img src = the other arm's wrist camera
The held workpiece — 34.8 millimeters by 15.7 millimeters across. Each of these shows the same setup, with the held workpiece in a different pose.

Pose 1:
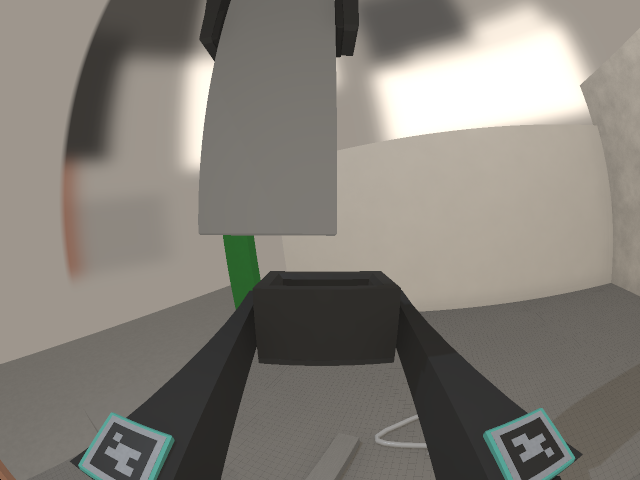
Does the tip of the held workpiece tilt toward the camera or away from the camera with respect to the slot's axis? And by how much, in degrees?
Toward, 0.1°

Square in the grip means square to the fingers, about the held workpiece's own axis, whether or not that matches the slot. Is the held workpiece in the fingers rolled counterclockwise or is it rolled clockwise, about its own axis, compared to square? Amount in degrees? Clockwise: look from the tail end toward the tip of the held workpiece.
0.0°

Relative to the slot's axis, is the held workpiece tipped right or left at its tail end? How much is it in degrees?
Right, 0.4°

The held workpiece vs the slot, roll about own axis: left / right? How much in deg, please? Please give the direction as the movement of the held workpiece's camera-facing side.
0.0°
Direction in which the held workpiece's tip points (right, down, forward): [-0.01, 1.00, 0.07]
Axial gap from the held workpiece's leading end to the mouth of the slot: 18.3 mm

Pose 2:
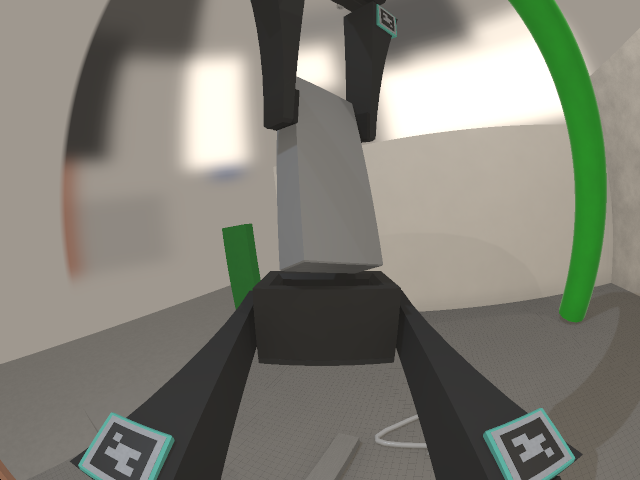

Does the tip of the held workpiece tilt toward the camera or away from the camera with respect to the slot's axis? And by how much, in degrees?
Toward, 20.7°

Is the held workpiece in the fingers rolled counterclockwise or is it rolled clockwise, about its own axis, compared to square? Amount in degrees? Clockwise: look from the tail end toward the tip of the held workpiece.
Counterclockwise, 0.9°

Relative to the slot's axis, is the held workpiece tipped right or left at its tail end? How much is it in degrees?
Left, 5.8°

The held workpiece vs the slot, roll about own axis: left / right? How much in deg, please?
Right, 37.1°
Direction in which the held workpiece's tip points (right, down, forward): [0.09, 0.95, -0.29]
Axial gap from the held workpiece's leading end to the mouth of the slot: 5.1 mm

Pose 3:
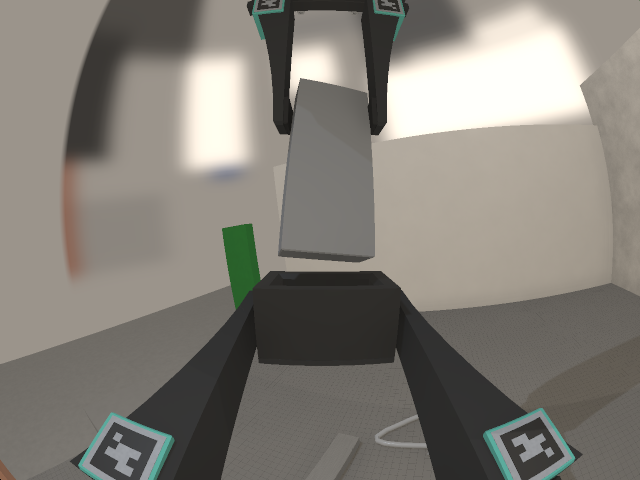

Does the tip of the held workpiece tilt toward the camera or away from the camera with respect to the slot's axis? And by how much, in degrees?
Toward, 17.5°

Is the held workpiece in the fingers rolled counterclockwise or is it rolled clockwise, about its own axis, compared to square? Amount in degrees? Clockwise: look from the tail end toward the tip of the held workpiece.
Counterclockwise, 14.1°

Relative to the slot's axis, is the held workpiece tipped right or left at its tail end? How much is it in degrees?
Right, 2.0°

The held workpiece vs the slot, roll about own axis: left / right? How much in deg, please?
Right, 13.7°
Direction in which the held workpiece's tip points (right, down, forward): [-0.04, 0.97, -0.23]
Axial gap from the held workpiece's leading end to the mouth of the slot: 8.0 mm

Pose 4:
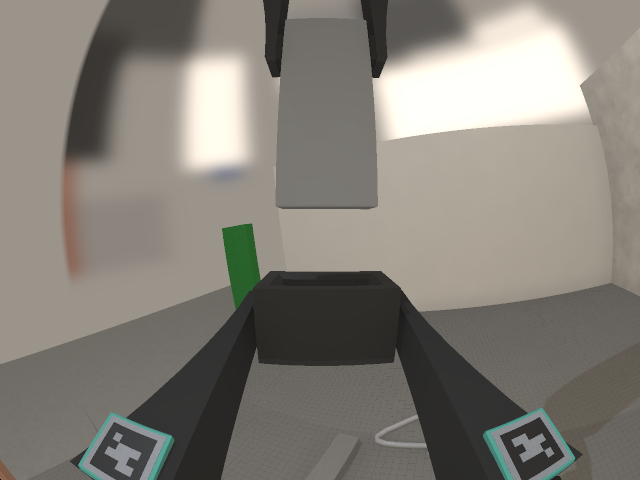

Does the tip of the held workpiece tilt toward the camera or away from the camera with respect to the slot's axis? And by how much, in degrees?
0.0°

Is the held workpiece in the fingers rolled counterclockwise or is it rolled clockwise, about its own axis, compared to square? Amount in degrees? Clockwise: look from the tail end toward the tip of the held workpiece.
0.0°

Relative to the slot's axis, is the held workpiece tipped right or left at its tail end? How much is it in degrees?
0.0°

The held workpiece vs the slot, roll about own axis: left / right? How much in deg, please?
0.0°
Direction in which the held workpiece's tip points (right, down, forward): [0.00, 1.00, 0.07]
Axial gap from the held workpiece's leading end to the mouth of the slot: 26.6 mm

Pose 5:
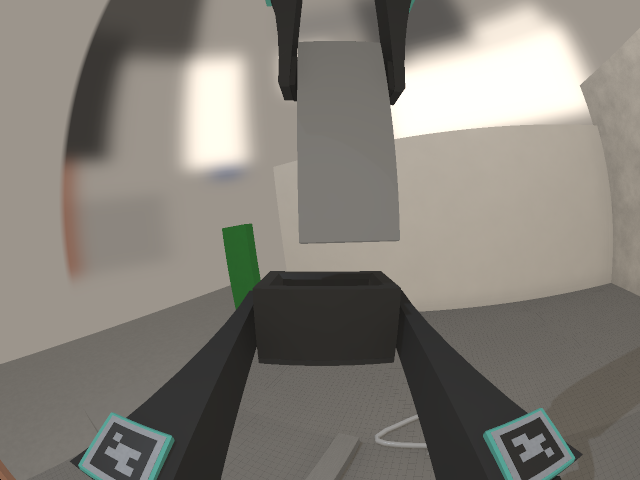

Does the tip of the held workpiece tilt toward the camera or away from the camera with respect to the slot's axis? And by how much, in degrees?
Toward, 2.0°

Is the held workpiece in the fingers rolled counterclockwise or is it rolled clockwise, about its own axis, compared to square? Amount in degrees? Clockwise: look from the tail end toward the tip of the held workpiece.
Clockwise, 0.6°

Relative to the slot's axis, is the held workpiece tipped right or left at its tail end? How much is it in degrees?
Left, 1.7°

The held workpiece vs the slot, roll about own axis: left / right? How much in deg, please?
Left, 0.5°
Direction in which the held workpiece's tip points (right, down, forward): [0.03, 1.00, 0.03]
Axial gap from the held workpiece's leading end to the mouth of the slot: 14.2 mm

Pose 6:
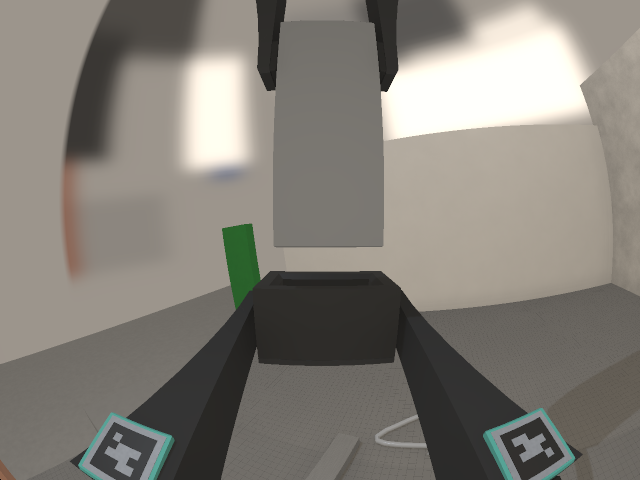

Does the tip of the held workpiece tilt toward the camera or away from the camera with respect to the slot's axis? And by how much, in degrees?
Away, 3.4°

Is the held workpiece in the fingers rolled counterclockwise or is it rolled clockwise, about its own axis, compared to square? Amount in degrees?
0.0°

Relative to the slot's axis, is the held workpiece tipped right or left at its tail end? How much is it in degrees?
0.0°

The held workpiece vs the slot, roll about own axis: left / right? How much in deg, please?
0.0°
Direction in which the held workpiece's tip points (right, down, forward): [0.00, 0.99, 0.13]
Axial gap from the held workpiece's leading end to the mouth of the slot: 13.9 mm
